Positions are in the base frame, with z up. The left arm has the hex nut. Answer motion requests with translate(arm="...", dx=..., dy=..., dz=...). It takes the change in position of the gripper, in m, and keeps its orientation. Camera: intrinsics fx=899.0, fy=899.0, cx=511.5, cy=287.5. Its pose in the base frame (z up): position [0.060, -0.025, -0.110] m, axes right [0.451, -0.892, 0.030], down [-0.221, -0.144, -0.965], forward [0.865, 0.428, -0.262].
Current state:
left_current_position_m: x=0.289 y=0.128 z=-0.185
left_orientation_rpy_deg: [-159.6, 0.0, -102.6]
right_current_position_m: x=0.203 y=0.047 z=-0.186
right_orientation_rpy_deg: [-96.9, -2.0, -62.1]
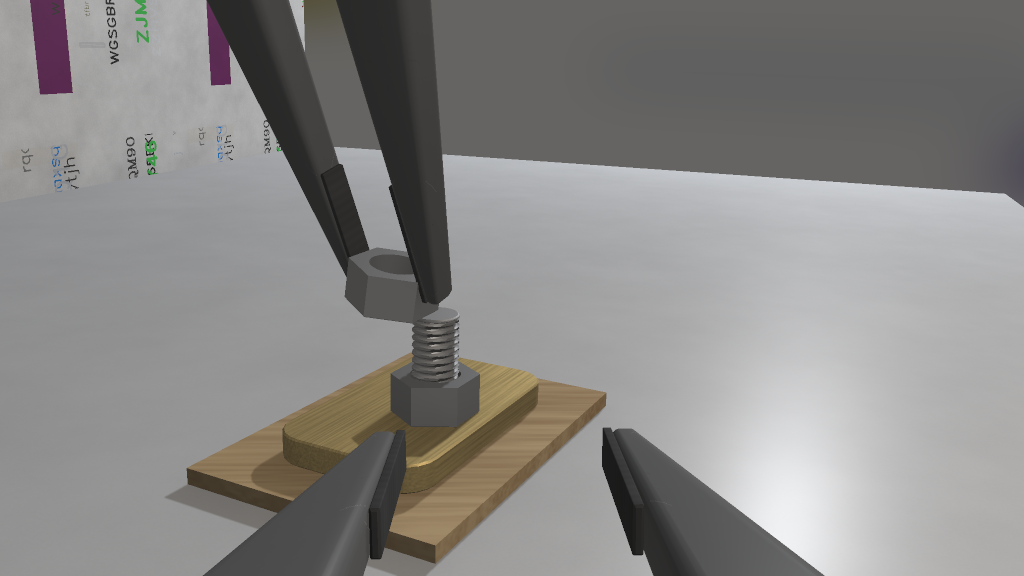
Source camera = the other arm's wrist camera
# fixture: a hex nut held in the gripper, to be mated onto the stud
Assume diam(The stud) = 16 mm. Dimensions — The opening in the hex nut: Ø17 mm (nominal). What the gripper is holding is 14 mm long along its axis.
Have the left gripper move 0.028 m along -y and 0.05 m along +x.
translate(arm="left", dx=0.050, dy=-0.028, dz=0.000)

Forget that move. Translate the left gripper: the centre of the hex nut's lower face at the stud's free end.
translate(arm="left", dx=0.013, dy=-0.009, dz=-0.005)
